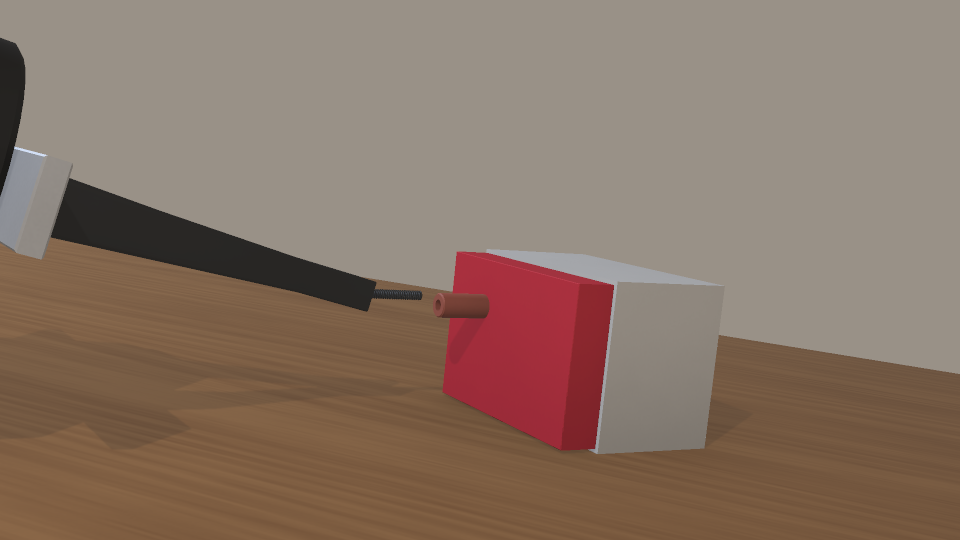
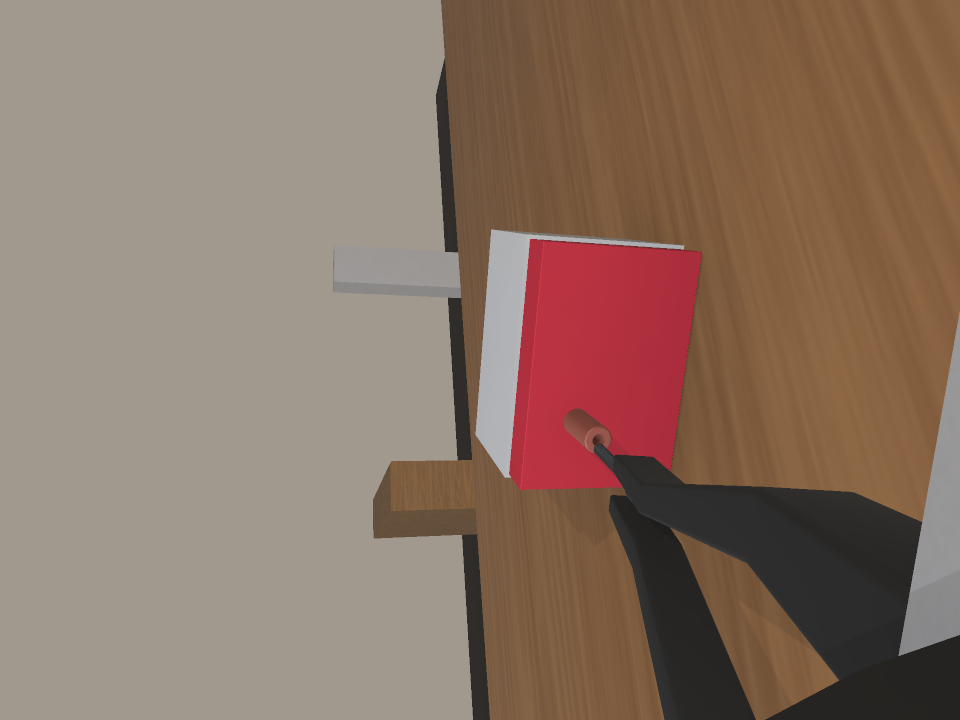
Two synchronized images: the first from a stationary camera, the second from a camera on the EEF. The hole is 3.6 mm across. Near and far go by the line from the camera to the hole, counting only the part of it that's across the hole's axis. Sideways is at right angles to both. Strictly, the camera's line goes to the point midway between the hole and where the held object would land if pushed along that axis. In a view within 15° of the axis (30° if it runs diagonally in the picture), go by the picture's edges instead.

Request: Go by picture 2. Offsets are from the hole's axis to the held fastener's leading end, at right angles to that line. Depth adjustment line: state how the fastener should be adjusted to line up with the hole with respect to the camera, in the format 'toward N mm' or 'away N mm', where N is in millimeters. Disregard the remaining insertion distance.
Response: away 2.4 mm

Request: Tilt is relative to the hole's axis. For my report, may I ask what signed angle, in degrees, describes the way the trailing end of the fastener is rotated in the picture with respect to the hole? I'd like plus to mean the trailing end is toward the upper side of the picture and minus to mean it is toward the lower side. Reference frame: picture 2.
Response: -3°
